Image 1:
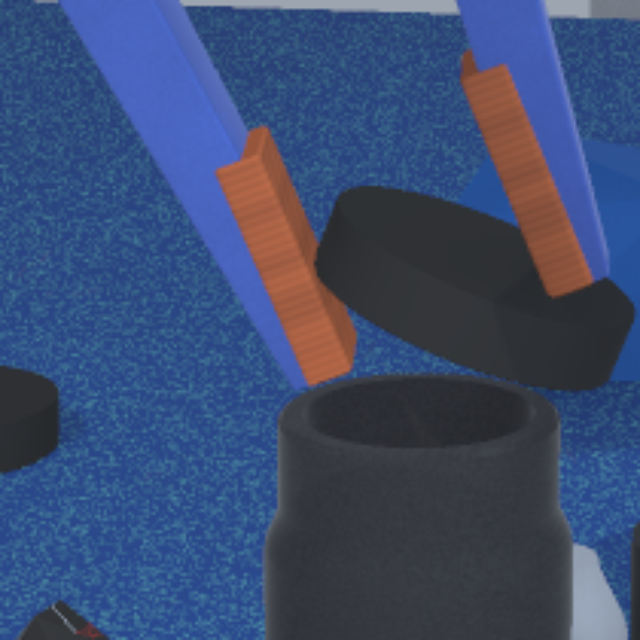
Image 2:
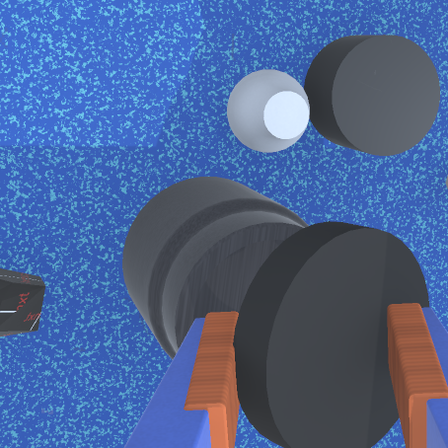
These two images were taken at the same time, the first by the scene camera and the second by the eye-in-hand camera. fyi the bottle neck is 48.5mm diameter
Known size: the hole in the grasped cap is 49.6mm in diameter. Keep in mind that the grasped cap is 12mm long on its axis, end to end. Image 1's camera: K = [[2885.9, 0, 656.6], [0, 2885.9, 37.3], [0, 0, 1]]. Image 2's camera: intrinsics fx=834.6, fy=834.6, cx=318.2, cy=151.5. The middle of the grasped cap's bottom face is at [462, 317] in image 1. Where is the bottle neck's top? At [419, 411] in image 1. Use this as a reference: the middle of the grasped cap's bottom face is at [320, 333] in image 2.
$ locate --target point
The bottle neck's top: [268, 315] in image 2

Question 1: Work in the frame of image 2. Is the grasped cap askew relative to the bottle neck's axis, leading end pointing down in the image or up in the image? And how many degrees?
1 deg down

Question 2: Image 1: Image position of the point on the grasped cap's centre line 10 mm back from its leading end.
[483, 264]

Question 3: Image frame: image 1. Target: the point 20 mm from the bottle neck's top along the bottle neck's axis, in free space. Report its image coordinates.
[419, 299]

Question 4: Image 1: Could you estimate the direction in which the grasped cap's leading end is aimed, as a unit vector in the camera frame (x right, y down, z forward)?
[-0.38, 0.91, 0.16]

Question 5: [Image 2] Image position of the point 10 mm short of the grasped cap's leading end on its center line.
[350, 343]

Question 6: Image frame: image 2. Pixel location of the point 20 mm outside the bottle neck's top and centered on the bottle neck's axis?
[296, 341]

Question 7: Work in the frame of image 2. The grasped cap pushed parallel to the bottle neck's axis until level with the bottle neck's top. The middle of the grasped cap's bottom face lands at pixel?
[295, 312]

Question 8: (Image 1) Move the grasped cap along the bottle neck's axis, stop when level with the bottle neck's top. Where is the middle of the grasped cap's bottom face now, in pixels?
[461, 413]
